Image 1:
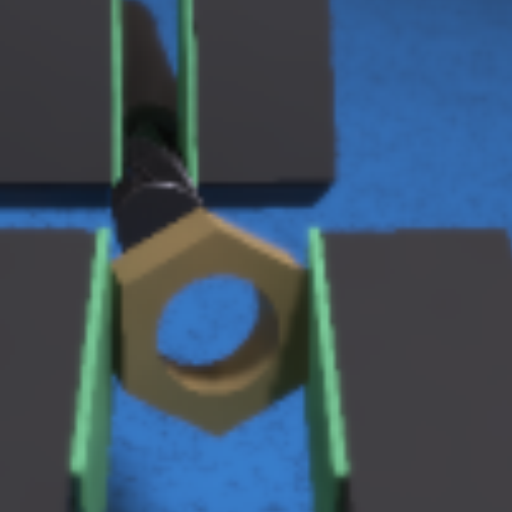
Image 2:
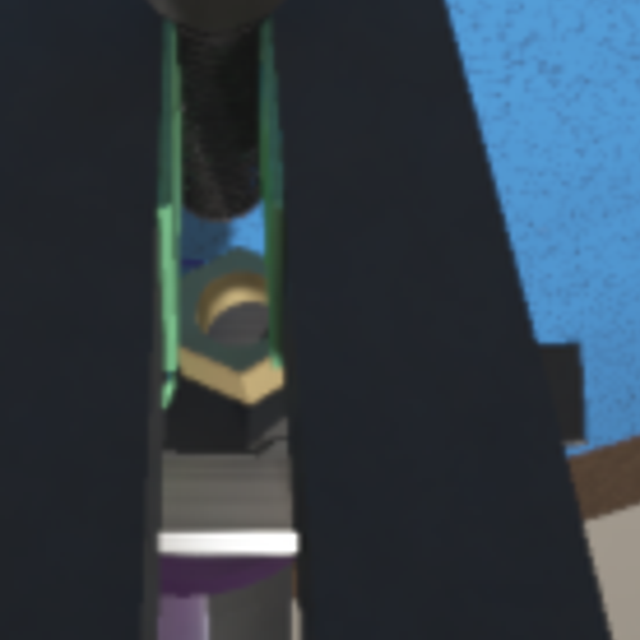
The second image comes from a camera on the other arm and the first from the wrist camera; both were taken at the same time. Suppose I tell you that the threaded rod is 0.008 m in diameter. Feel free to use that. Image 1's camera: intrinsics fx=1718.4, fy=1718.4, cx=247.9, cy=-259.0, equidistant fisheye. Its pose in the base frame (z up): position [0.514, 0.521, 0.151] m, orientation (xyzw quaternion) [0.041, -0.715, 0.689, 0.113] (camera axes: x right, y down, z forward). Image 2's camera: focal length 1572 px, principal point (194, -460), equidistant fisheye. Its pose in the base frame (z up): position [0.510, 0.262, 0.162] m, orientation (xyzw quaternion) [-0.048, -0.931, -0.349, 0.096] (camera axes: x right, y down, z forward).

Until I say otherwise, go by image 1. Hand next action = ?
Tilt the grasped hex nut's rear end 7° left, pivoting on its leading end. Shift the grasped hex nut 2 mm left. Then guide it straight on.
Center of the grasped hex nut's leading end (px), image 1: (199, 308)
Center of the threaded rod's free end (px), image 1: (160, 226)
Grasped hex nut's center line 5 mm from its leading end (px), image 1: (213, 328)
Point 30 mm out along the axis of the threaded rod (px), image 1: (181, 329)
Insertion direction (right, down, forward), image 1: [-0.10, 0.05, 0.99]
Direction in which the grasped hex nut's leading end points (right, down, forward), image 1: [-0.22, 0.05, 0.97]
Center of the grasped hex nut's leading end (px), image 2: (239, 308)
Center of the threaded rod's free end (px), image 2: (220, 185)
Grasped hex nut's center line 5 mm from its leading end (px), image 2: (245, 330)
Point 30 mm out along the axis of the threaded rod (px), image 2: (223, 335)
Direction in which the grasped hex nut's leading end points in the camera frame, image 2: [-0.14, -0.80, -0.58]
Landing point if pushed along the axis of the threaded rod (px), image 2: (239, 182)
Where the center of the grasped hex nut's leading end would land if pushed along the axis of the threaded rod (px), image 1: (179, 228)
